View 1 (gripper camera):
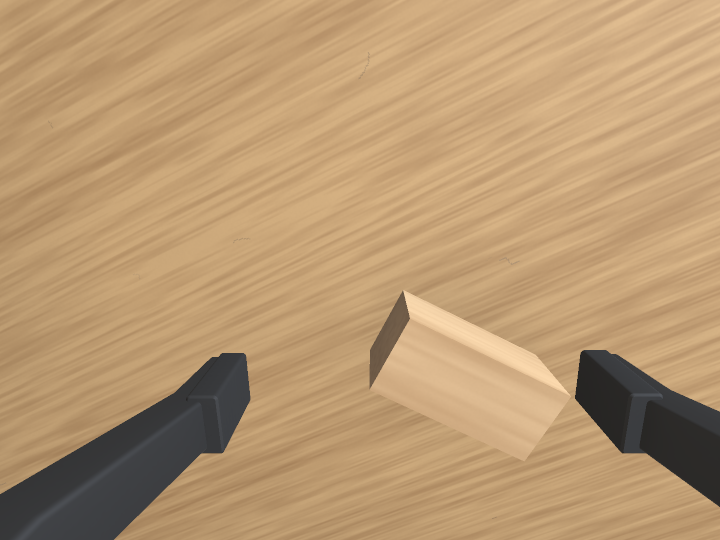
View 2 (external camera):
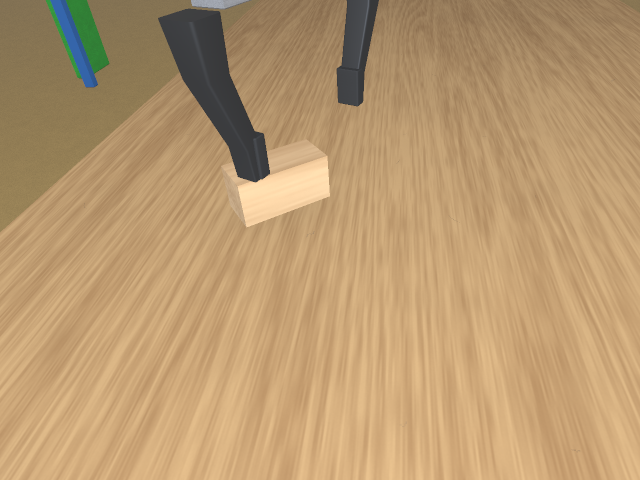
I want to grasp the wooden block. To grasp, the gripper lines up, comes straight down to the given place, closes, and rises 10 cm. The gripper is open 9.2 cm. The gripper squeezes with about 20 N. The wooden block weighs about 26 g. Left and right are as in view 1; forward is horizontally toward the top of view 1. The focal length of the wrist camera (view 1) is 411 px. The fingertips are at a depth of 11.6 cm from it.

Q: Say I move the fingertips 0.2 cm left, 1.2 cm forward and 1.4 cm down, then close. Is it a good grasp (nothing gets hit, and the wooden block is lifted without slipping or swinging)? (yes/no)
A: no

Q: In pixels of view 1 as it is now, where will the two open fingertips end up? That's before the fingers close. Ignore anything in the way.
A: (253, 319) and (553, 316)

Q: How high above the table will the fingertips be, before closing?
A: 2.5 cm

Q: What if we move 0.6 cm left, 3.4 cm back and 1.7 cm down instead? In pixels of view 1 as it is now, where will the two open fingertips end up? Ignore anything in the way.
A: (252, 440) and (520, 440)
